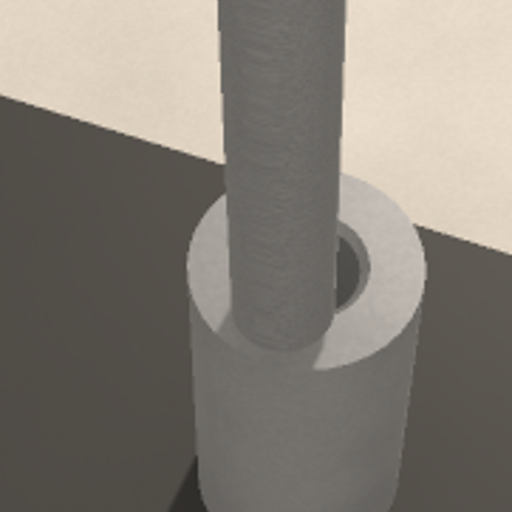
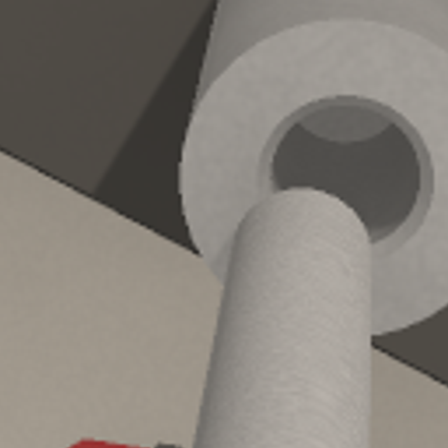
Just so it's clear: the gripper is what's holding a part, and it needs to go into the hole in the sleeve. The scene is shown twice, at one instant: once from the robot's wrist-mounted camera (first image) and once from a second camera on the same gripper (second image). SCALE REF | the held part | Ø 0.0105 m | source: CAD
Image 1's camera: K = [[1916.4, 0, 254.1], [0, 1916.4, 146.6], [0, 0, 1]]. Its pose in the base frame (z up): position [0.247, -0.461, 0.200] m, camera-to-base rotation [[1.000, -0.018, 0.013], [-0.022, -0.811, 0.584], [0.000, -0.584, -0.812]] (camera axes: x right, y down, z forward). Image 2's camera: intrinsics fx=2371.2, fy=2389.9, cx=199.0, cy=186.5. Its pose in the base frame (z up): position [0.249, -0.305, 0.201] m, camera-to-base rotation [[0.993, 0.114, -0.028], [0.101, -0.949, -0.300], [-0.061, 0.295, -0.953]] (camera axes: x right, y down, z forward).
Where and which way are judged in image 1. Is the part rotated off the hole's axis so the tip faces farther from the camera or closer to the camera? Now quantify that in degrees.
closer, 1 degree

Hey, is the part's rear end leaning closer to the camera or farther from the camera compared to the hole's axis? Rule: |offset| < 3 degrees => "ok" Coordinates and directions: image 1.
ok
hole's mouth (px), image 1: (306, 265)
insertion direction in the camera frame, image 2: [0.06, -0.30, 0.95]
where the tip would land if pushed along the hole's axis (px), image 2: (301, 250)
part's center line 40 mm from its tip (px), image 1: (282, 54)
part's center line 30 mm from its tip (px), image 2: (285, 407)
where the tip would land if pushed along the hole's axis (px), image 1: (282, 313)
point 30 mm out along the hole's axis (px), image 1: (313, 87)

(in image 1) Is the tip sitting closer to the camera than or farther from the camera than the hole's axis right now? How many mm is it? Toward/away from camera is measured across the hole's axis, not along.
closer, 5.9 mm

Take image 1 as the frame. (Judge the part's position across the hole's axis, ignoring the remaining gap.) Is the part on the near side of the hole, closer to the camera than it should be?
Yes
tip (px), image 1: (283, 306)
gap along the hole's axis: 1.3 mm
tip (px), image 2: (301, 256)
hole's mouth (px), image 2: (345, 181)
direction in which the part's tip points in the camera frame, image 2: [0.07, -0.28, 0.96]

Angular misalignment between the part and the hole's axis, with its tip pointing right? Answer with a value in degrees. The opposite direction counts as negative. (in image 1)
+1
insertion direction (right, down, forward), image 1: [0.00, 0.58, 0.81]

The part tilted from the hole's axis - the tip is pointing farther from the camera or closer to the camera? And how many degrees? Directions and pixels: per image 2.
farther, 1 degree
